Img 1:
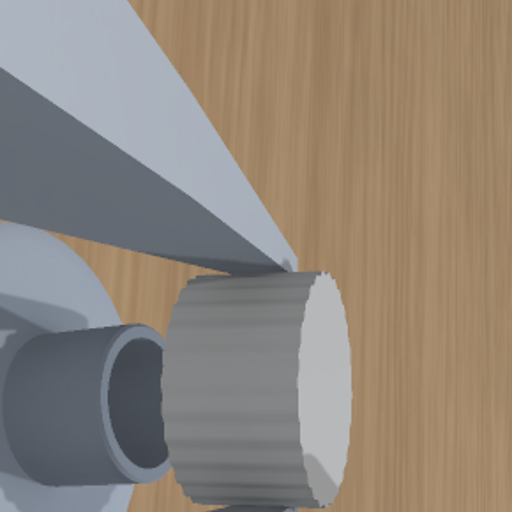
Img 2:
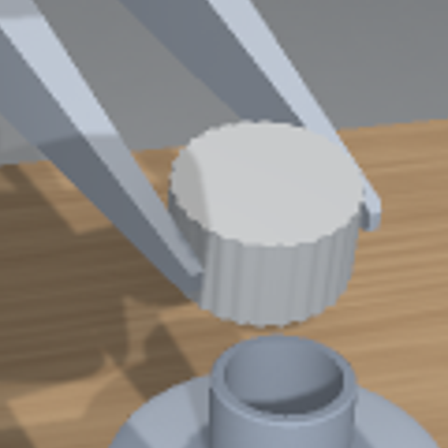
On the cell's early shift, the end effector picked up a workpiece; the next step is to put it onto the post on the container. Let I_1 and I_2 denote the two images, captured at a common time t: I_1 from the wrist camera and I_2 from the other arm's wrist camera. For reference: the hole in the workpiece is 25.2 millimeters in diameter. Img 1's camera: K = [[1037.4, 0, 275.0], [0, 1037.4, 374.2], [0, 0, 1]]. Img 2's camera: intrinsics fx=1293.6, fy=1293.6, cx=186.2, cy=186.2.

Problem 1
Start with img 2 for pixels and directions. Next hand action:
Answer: Swing the workpiece's tail end 2° to the left and 11° away from the viewer, pivoting on its leading end. Shift the workpiece 4.9 mm to the right and 9.3 mm toward the viewer. Then push it straight on.
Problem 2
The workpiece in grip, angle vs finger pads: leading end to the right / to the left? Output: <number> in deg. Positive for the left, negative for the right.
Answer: 0
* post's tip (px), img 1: (146, 402)
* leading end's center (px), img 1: (204, 389)
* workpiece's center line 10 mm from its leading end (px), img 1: (278, 389)
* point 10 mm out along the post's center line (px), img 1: (206, 398)
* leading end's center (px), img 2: (259, 258)
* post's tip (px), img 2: (283, 376)
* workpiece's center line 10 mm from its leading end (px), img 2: (263, 212)
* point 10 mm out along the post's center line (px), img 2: (287, 325)
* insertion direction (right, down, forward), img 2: [-0.01, 0.87, 0.49]
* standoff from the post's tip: 15.9 mm
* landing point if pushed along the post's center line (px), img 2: (255, 339)
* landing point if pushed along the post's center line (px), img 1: (103, 397)
